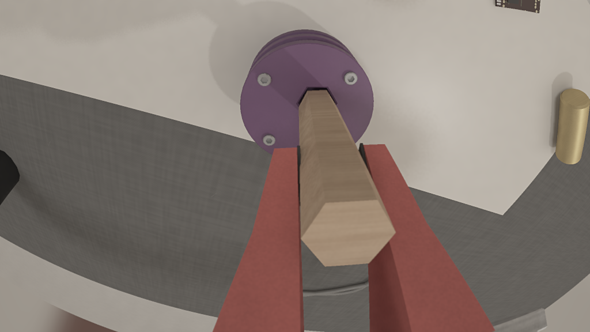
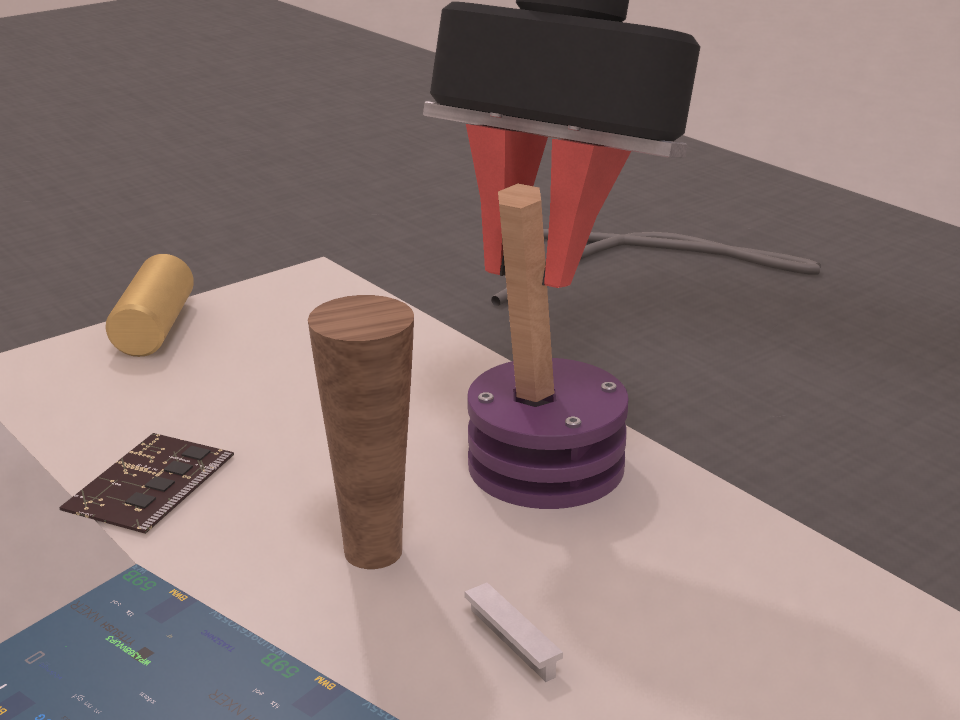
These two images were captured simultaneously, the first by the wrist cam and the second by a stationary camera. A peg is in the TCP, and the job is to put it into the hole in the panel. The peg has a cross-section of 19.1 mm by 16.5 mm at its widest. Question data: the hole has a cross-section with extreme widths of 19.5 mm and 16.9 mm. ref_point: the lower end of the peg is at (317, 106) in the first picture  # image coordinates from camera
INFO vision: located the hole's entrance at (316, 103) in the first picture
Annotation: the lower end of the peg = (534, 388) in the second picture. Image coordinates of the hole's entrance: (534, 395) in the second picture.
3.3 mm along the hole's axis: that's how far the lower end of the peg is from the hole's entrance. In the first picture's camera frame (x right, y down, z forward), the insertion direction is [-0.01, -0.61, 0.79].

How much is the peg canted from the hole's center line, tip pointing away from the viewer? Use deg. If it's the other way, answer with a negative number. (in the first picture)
+11
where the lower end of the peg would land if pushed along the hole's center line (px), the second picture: (534, 394)
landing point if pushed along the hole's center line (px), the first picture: (316, 103)
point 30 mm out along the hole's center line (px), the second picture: (535, 334)
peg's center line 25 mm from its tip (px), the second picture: (531, 343)
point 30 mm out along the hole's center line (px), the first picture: (322, 133)
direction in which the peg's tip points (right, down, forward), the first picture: [0.01, -0.45, 0.89]

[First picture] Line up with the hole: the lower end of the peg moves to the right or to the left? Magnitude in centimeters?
0.00 cm

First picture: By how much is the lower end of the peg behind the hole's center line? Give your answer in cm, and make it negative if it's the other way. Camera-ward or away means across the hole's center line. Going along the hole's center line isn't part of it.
+0.01

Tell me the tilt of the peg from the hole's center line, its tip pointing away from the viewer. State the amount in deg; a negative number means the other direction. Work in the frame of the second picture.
+10

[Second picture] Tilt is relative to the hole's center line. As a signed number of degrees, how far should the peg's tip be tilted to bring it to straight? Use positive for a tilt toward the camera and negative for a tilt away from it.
+10°
